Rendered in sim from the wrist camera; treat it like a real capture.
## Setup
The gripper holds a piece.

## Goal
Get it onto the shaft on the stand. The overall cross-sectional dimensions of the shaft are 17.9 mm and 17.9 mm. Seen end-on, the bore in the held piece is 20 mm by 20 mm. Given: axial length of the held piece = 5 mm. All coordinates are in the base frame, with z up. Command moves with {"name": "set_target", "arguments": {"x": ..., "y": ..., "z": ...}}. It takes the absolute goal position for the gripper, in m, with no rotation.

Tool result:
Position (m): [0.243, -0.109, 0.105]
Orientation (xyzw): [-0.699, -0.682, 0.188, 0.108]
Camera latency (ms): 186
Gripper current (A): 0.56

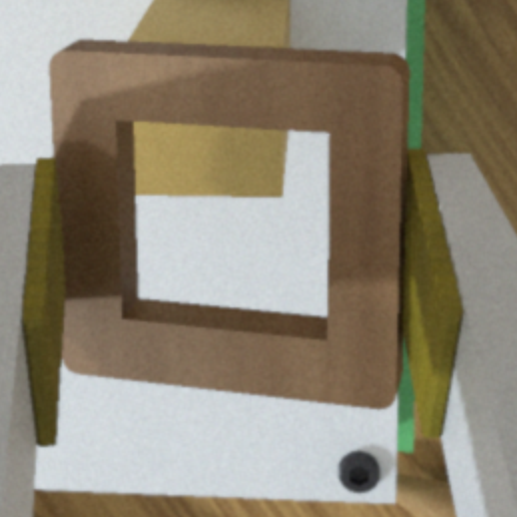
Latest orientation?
[-0.699, -0.682, 0.188, 0.108]
